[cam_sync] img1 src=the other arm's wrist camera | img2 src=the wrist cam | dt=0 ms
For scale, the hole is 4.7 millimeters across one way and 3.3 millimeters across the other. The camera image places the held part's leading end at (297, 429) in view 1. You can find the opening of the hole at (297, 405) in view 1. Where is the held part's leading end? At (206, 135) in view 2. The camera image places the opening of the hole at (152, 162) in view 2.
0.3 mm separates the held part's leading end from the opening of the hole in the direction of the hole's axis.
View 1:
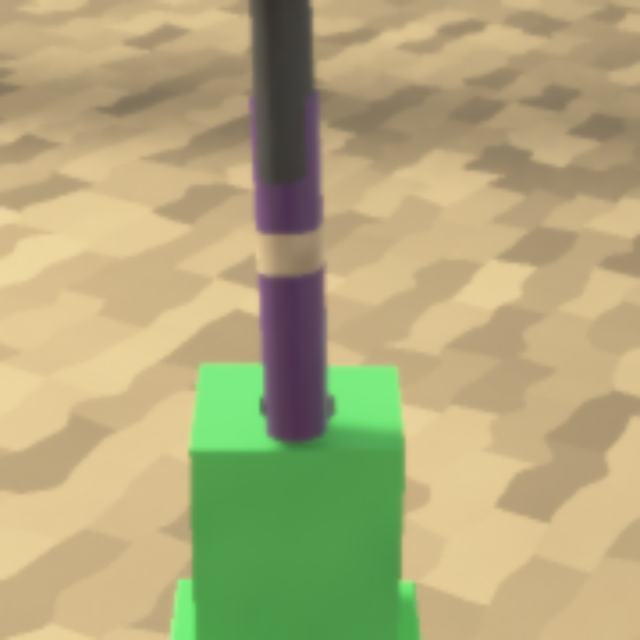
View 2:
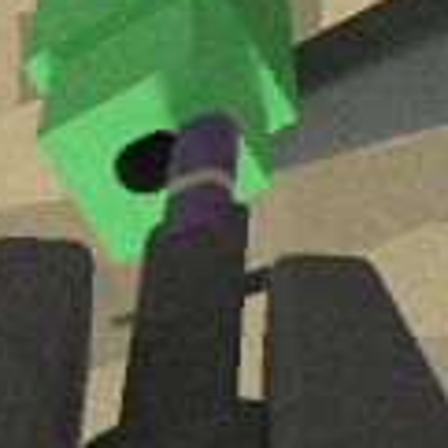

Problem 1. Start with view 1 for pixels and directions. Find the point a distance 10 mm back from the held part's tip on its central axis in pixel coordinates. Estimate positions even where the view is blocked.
(288, 200)
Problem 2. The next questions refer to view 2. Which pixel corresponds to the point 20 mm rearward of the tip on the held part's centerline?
(188, 307)
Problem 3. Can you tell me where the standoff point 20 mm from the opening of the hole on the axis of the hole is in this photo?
(138, 312)
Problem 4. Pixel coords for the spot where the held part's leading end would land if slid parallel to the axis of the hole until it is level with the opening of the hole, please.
(206, 133)
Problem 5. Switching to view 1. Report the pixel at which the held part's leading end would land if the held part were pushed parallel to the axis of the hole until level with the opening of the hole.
(297, 435)
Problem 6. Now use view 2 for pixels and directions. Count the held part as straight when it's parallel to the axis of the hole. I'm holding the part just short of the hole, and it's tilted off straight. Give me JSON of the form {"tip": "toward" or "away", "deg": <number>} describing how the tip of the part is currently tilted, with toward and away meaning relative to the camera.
{"tip": "toward", "deg": 4}
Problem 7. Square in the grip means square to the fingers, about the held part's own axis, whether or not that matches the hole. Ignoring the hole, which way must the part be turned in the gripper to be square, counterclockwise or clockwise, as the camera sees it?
It must be turned clockwise in the gripper.
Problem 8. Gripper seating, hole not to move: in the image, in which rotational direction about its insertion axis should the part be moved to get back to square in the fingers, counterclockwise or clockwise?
Clockwise
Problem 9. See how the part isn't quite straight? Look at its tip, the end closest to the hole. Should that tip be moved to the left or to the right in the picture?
Left
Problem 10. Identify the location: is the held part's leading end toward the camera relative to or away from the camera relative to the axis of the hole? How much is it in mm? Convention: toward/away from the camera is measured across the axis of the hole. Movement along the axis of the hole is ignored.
toward, 2.1 mm
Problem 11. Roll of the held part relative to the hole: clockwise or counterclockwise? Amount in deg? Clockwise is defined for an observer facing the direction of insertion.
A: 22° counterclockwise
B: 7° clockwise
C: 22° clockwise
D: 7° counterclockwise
B
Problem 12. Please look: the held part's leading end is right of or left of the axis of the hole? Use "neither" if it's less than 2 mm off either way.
right
